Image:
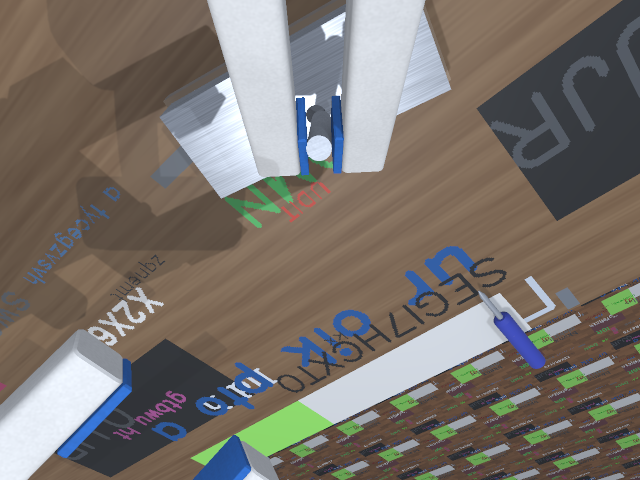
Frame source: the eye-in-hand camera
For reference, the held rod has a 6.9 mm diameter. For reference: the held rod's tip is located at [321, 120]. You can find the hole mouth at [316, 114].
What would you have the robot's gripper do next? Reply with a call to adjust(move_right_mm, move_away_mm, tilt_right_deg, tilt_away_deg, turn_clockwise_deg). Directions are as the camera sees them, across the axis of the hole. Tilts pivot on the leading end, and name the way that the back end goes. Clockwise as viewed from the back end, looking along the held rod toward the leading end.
adjust(-2.1, 0.5, 0, 11, 0)
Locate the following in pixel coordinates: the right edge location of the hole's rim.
[326, 115]
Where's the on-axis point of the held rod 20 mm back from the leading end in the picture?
[320, 132]
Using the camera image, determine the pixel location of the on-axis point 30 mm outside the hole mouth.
[312, 150]
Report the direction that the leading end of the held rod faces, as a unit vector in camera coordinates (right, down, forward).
[0.01, -0.43, 0.90]
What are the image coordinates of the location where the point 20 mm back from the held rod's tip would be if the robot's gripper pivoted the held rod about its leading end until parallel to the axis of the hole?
[319, 144]
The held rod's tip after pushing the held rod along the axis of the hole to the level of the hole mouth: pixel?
[321, 114]
